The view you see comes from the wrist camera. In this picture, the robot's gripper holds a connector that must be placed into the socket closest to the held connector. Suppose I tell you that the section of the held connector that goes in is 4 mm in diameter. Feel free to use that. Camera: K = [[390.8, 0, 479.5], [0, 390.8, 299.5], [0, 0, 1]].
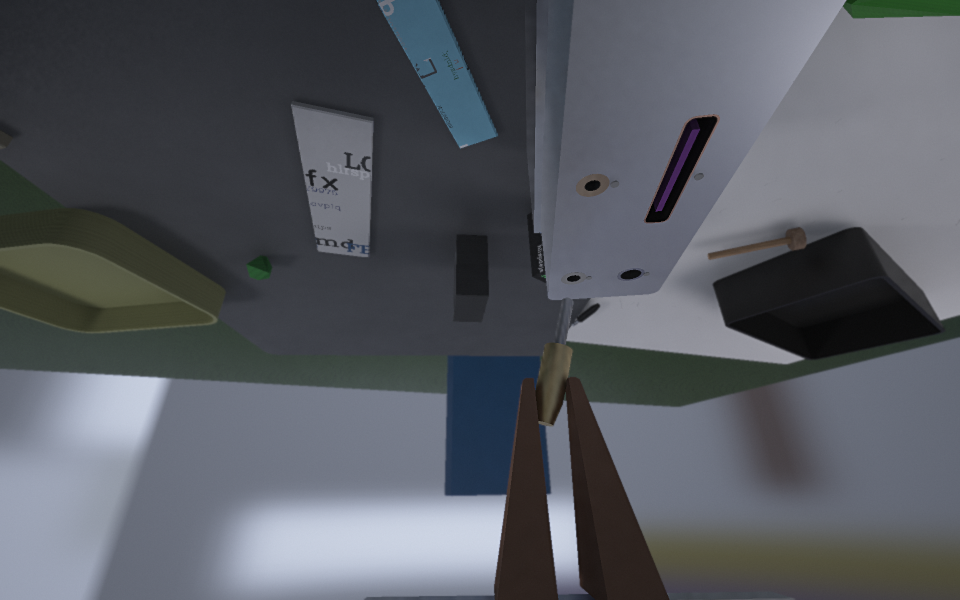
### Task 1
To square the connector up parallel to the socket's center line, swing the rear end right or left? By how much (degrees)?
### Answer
16° right
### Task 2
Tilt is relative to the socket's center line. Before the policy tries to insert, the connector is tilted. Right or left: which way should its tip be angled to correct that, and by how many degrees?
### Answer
Left, 16 degrees
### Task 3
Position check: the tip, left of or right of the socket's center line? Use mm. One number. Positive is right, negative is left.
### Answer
-3
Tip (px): (568, 299)
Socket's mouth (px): (573, 278)
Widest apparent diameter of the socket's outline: 14 px
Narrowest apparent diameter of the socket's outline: 6 px
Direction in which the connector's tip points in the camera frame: [0.26, -0.88, 0.40]
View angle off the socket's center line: 62°
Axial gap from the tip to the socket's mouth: 7 mm
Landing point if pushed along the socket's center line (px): (565, 281)
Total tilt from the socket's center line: 16°
